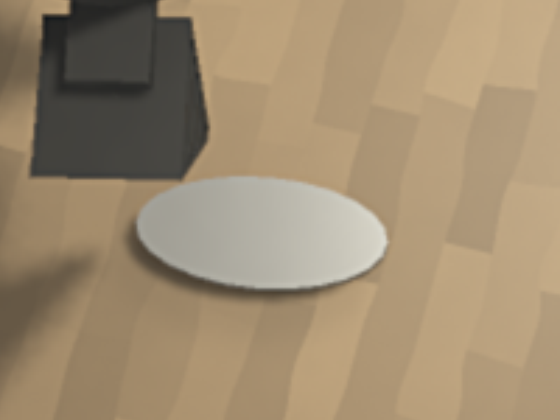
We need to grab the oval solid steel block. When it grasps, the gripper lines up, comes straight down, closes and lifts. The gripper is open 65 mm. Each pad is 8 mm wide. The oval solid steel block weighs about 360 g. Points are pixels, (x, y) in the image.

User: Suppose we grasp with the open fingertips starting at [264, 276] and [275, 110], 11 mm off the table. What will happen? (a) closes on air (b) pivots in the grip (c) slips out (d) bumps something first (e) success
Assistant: d
